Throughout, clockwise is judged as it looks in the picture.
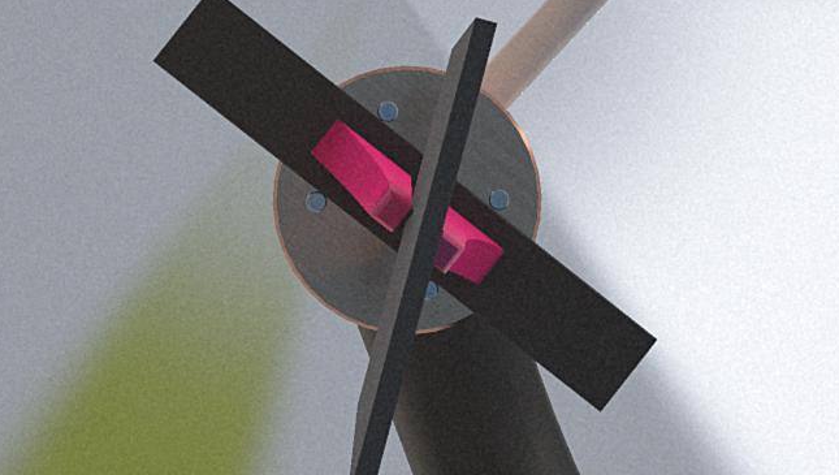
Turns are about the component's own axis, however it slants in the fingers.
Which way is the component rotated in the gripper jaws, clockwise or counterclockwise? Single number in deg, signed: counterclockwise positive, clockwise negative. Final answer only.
23
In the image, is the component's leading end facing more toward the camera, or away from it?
toward
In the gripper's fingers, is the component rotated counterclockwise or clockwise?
counterclockwise
